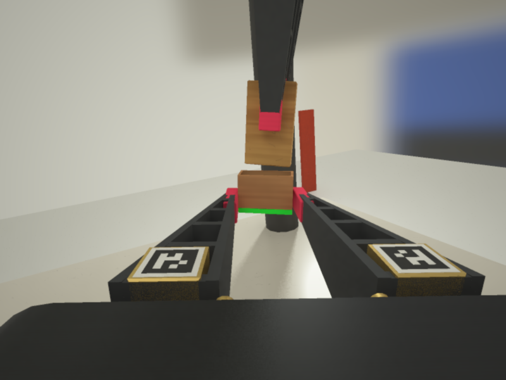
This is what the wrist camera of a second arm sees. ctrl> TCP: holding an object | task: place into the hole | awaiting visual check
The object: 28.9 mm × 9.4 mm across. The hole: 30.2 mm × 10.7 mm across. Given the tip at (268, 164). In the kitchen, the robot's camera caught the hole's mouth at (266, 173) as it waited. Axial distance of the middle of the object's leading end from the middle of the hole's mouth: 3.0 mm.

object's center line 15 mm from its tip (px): (269, 140)
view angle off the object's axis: 79.1°
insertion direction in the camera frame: [0.01, 0.95, 0.30]
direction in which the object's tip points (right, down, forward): [-0.04, 0.96, 0.28]
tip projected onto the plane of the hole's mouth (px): (268, 168)
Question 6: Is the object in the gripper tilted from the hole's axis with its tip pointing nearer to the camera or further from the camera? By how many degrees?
1.2° nearer
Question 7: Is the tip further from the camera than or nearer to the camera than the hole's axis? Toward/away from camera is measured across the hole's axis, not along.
further
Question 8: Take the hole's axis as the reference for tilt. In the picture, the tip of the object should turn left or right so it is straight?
right
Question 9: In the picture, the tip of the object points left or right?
left
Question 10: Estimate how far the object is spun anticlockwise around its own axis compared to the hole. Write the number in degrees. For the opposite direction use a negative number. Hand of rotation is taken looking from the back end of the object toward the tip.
-4.2
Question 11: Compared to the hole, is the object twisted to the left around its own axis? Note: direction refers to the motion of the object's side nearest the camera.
yes
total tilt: 3.0°
